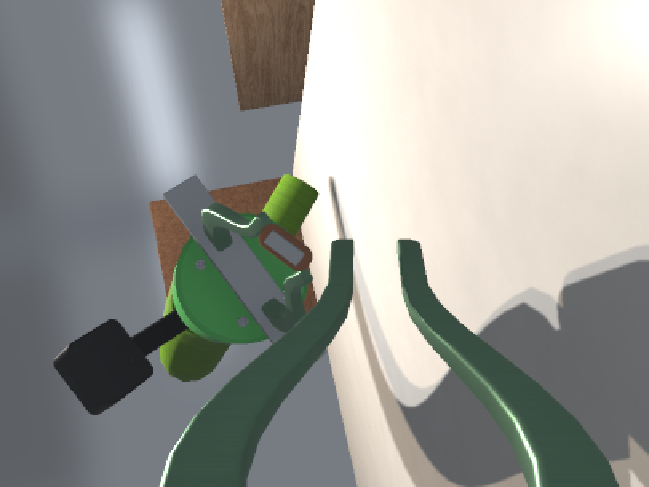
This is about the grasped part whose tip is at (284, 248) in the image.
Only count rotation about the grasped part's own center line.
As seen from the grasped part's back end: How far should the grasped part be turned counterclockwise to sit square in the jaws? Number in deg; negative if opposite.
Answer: 17
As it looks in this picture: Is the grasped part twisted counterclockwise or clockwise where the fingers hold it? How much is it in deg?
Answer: 17 deg counterclockwise
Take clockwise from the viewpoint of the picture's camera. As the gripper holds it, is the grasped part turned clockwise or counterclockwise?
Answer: Counterclockwise
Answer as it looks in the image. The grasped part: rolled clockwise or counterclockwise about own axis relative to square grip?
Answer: Counterclockwise
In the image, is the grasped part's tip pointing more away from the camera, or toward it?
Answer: Toward
